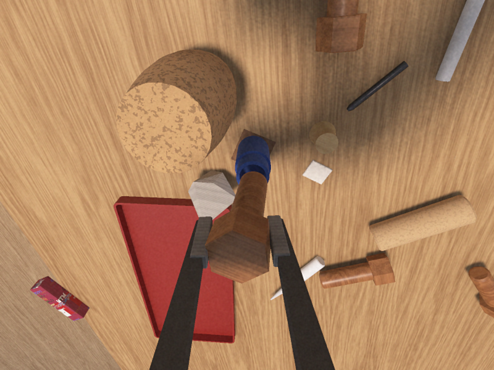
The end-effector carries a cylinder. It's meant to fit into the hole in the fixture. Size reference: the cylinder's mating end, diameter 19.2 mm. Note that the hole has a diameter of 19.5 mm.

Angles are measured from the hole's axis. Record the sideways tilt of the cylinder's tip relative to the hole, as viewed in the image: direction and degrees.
Right, 6°
